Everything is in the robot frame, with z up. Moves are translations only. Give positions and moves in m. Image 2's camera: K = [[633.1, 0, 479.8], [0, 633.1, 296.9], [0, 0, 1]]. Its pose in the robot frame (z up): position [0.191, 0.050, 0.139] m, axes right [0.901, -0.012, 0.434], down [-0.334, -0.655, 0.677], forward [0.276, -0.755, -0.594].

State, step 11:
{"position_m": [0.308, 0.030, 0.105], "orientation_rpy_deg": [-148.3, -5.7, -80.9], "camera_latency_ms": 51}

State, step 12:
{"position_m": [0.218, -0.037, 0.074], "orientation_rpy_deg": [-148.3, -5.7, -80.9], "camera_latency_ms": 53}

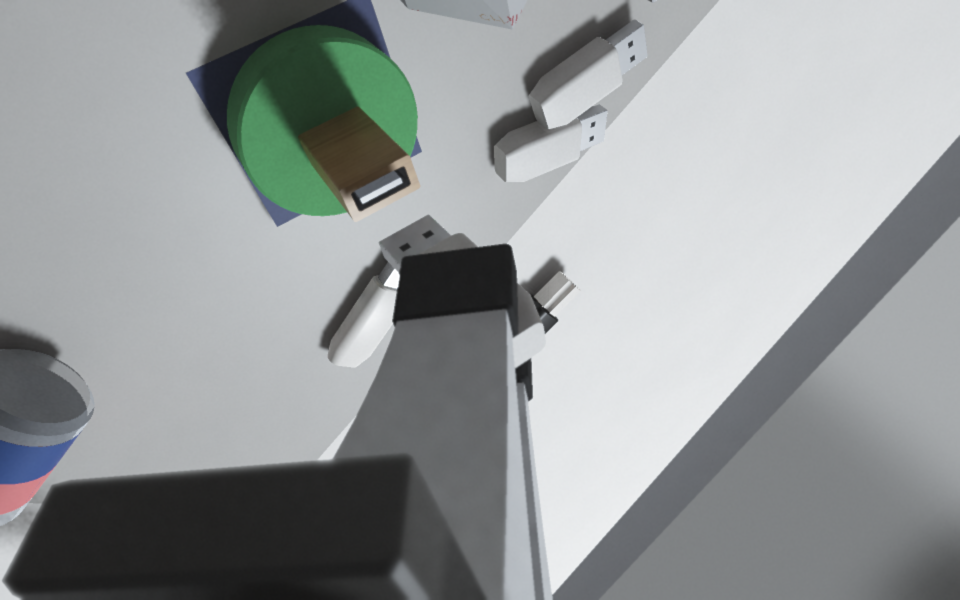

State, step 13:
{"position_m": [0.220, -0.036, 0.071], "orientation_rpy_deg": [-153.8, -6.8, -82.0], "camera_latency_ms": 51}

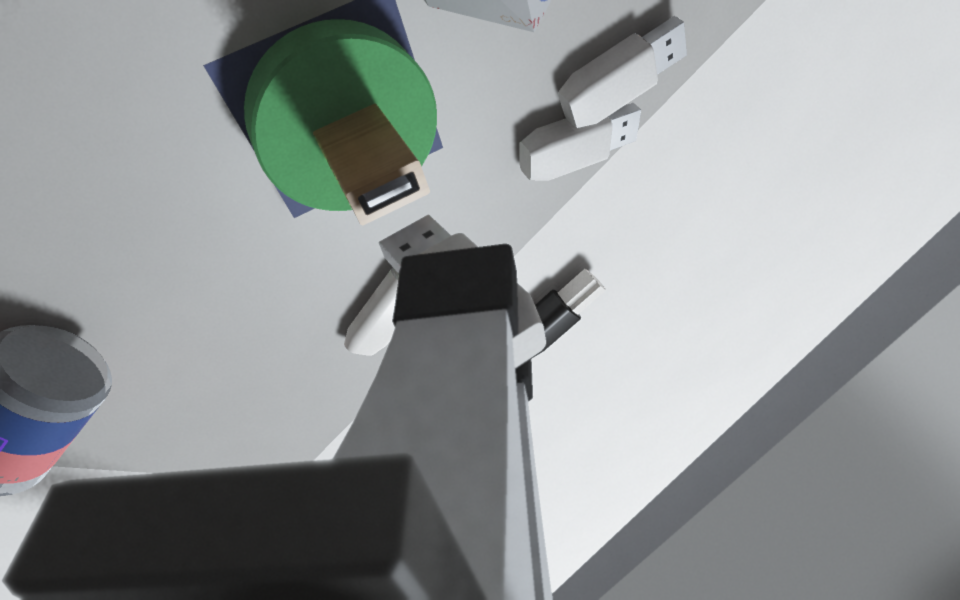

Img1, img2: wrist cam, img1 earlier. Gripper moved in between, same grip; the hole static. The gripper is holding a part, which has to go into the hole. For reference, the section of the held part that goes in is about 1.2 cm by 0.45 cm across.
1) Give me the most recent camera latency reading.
51 ms

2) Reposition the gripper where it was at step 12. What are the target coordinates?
[0.218, -0.037, 0.074]

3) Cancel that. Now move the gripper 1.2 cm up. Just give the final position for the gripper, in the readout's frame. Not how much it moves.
[0.220, -0.036, 0.083]
